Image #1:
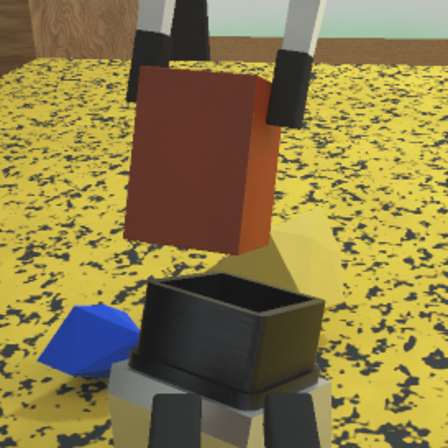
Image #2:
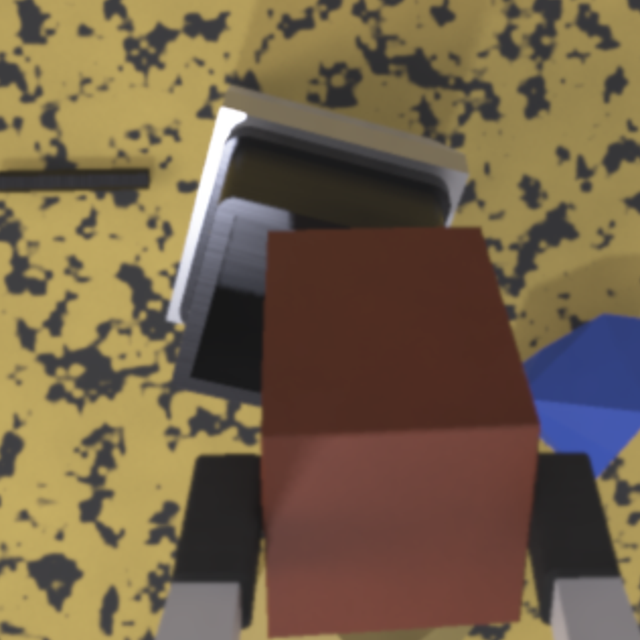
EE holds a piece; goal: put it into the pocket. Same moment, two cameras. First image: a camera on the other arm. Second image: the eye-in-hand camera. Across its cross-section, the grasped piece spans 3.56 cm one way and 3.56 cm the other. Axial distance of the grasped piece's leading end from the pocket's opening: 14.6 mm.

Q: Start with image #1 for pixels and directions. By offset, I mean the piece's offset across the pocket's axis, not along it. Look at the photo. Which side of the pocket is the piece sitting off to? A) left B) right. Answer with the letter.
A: A

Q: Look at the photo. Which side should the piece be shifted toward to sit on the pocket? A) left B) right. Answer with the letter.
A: B
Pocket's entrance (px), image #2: (307, 321)

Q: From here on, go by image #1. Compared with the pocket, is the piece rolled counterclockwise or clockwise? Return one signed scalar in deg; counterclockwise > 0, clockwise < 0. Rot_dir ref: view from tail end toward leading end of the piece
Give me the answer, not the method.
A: 16
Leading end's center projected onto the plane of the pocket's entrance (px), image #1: (192, 288)
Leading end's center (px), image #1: (199, 242)

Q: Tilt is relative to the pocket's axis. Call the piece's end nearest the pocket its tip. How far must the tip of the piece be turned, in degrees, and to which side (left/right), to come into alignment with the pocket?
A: 3 degrees, left

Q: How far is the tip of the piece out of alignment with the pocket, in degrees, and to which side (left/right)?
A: 3 degrees, right
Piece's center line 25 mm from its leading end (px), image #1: (207, 162)
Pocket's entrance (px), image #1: (239, 290)

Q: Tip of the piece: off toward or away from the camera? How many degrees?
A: Toward, 2°
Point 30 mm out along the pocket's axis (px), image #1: (254, 198)
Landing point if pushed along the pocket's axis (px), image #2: (372, 272)

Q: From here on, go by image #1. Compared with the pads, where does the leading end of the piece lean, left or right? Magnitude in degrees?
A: 4° right
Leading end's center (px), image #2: (373, 316)
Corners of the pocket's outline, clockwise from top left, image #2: (234, 215), (430, 264), (373, 418), (189, 377)

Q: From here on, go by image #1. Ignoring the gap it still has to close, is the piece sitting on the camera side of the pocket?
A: Yes
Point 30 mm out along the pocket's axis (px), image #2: (299, 425)
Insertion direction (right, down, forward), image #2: [-0.05, -0.43, 0.90]

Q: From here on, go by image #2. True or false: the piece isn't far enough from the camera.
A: True

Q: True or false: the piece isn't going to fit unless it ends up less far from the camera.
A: False
